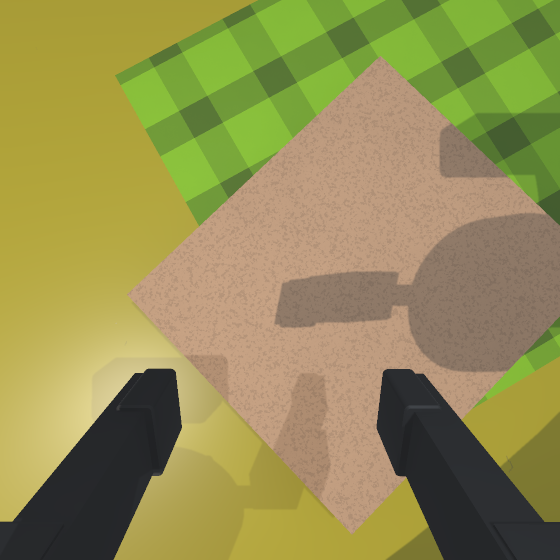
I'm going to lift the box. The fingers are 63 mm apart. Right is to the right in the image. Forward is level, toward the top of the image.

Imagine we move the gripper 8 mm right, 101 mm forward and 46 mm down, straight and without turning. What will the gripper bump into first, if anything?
Nothing

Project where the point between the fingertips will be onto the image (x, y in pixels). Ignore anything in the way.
(295, 160)

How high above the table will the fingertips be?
48 mm

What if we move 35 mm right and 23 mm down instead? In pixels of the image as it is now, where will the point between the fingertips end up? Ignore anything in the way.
(368, 379)

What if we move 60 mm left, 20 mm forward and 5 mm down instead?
(100, 332)
